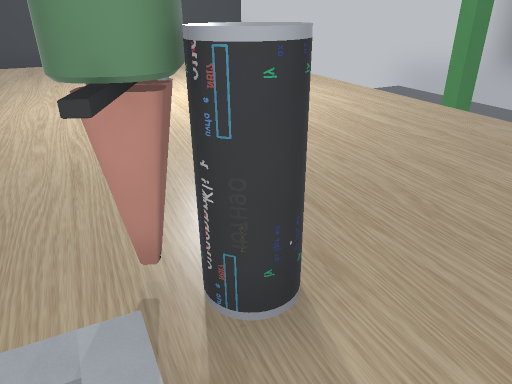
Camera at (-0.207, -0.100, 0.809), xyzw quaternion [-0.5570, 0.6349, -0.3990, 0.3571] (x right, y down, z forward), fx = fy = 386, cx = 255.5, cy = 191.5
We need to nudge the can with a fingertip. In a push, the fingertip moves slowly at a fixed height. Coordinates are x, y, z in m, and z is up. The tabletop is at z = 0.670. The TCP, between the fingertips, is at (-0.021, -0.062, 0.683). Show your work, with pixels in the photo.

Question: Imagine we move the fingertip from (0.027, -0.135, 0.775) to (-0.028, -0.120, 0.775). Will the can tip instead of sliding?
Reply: Center of mass: (250, 174)
Path: (266, 73) to (251, 91)
The push is 0.105 m up, and the edge of the base is 0.026 m past the center of mass.
Tipping takes table friction over about 0.2, and most tables have more.
Answer: Yes
